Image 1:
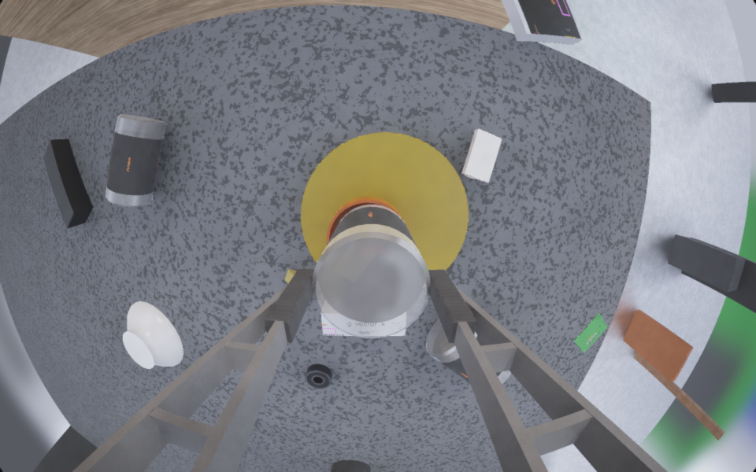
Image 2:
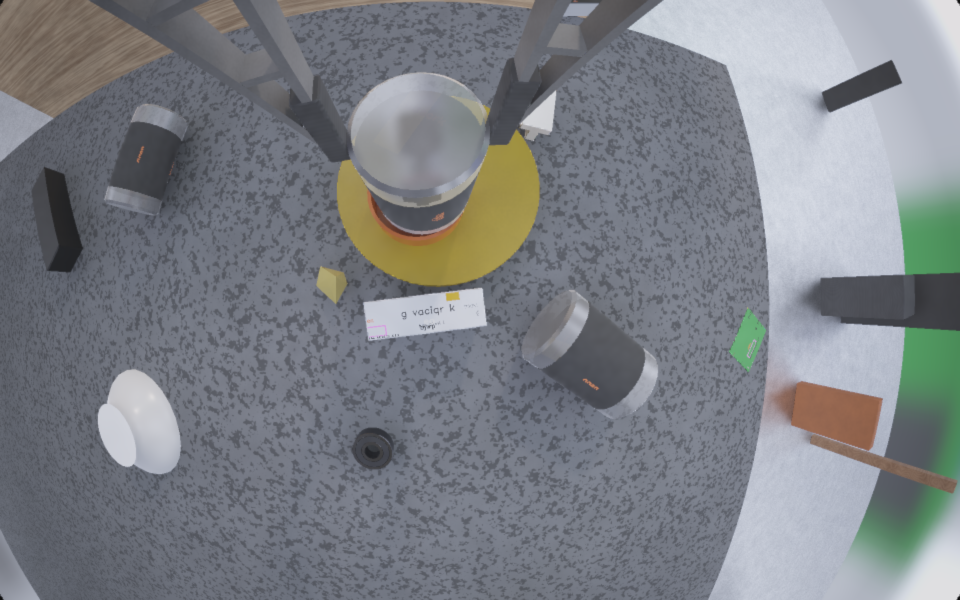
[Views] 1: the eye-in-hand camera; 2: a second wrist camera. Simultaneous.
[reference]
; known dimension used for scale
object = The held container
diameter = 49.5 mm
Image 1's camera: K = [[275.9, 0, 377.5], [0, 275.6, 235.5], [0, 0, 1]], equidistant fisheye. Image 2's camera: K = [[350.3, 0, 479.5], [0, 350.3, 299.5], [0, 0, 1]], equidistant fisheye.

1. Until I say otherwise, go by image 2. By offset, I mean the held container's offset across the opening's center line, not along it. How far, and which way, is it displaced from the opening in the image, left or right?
3.0 mm right
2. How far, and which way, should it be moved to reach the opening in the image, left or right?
3.0 mm left
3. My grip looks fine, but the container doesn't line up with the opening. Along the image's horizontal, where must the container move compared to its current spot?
To the left of it.
